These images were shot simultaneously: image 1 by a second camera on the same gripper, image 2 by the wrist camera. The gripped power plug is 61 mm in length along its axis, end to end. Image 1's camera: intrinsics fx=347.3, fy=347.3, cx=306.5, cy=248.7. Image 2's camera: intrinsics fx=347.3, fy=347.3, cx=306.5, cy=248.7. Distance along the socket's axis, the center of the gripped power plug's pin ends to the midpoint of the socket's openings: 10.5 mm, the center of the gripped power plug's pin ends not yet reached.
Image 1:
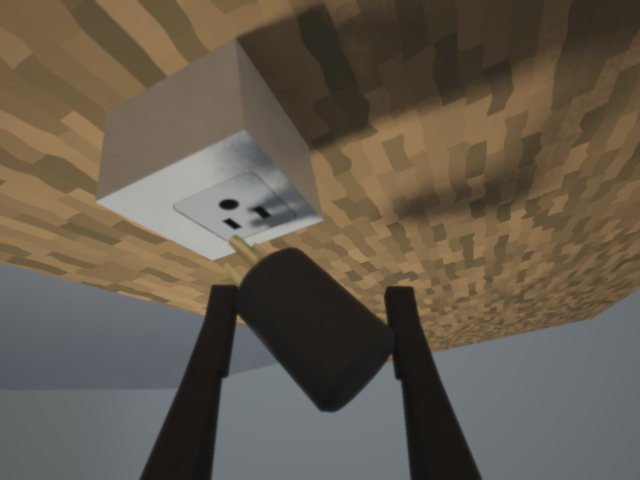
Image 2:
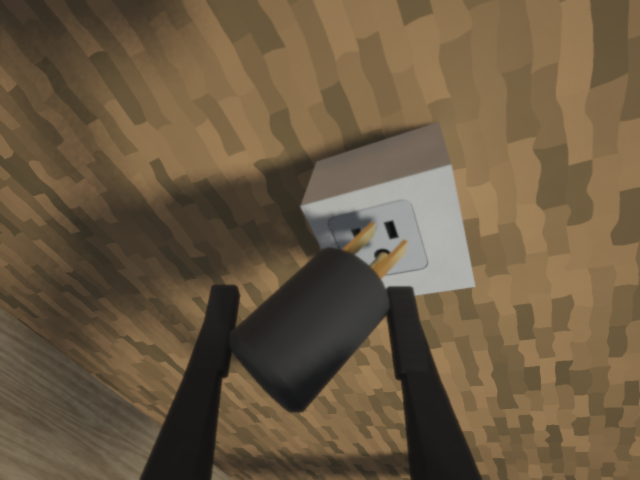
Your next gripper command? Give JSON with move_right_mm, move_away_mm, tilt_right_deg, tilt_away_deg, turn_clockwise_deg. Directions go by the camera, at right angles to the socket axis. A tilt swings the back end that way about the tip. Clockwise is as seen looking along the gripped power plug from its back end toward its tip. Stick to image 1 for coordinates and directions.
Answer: {"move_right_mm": 1.4, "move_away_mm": -8.0, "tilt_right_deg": -31, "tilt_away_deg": 18, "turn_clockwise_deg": -23}
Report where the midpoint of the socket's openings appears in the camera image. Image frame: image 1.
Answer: [239, 212]
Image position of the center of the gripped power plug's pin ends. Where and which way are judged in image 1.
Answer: [237, 249]
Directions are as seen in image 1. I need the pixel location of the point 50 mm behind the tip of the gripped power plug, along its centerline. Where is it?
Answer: [336, 348]
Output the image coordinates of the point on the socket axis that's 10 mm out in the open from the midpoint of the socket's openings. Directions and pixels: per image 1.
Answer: [241, 237]
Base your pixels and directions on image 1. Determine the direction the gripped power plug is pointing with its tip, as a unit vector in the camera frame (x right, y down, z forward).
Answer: [-0.66, -0.57, 0.49]
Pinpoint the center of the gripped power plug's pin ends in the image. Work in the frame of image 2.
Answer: [387, 246]
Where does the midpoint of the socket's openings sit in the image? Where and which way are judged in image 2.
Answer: [378, 243]
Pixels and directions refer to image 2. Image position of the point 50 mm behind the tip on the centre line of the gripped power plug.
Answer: [287, 349]
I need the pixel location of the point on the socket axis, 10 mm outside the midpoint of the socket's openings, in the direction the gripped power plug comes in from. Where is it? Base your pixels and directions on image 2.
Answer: [377, 261]
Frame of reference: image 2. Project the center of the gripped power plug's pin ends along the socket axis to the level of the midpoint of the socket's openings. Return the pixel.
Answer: [388, 228]
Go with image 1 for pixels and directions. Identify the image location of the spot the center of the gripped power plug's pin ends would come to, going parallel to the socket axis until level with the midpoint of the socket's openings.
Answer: [235, 224]
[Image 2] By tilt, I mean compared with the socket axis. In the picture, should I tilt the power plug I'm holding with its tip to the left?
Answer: Yes
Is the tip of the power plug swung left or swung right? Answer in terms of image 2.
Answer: It's swung right.
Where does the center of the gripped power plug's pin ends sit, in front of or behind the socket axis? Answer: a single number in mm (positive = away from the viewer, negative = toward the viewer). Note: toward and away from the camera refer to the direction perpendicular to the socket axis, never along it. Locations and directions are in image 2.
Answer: -7.3
